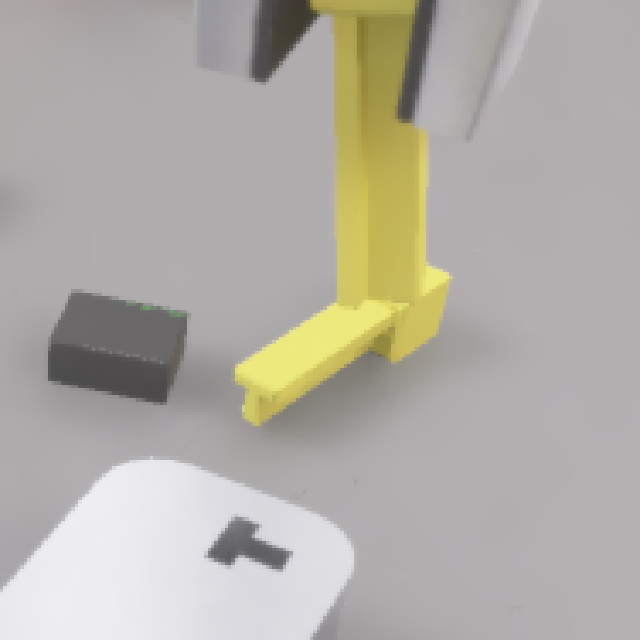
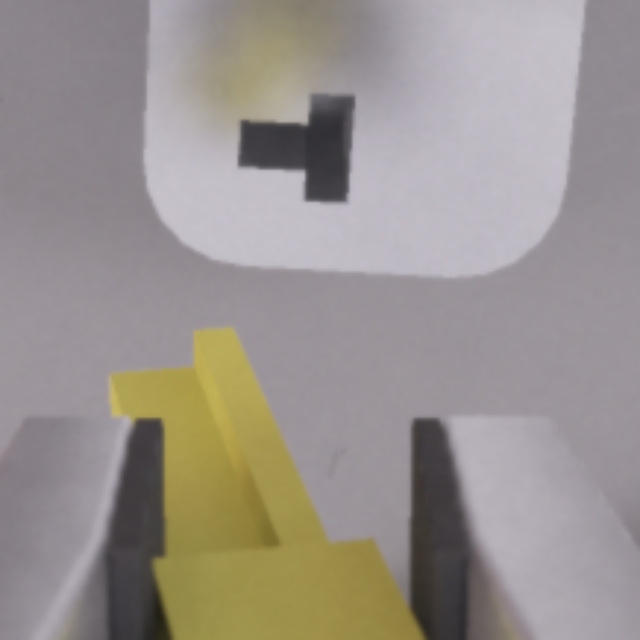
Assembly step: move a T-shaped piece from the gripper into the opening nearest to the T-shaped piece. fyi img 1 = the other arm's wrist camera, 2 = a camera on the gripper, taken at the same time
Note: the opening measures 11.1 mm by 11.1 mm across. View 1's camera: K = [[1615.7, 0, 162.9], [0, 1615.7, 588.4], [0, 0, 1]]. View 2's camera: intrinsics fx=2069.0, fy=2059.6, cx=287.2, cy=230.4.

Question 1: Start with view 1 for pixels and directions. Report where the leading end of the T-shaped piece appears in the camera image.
(384, 296)
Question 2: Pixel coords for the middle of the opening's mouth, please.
(253, 548)
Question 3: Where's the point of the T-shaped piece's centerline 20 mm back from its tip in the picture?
(384, 151)
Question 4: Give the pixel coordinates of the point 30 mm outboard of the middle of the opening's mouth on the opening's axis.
(281, 384)
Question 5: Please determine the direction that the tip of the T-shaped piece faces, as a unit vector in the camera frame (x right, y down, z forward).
[0.08, 0.80, 0.60]
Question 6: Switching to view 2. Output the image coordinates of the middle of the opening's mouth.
(295, 147)
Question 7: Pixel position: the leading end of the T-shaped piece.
(171, 385)
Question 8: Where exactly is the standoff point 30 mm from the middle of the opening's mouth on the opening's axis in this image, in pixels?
(294, 244)
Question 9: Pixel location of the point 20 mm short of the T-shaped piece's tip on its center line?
(212, 501)
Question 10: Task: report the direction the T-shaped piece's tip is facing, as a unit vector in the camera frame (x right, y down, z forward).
[-0.20, -0.34, 0.92]
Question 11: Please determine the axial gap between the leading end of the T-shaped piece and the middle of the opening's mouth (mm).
43
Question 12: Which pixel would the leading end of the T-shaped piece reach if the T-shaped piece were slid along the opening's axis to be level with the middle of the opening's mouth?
(196, 218)
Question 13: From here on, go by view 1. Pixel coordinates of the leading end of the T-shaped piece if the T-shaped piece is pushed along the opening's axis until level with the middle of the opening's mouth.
(331, 541)
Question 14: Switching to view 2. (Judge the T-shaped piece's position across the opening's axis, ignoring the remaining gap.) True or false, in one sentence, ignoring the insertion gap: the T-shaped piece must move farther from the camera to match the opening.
False, it must not move farther from the camera.
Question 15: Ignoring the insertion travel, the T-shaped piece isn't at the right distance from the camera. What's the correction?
Bring it closer to the camera.
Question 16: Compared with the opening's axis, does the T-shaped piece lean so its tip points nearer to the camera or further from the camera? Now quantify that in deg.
1.1° nearer
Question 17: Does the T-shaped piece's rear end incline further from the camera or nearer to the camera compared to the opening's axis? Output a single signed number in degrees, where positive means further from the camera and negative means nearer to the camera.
1.1
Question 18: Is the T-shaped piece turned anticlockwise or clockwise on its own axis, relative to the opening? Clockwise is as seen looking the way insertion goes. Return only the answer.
Anticlockwise
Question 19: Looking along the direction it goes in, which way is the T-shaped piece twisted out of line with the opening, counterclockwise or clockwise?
It's twisted 3.3° counterclockwise out of line.
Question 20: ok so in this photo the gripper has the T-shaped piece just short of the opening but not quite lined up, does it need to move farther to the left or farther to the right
farther to the right
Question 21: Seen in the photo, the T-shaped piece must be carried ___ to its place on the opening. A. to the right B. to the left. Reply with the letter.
A
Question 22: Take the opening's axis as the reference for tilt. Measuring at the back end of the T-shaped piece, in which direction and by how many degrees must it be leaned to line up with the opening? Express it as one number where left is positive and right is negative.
+11.7°
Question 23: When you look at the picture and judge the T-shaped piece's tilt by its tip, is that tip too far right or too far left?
The tip is too far left.
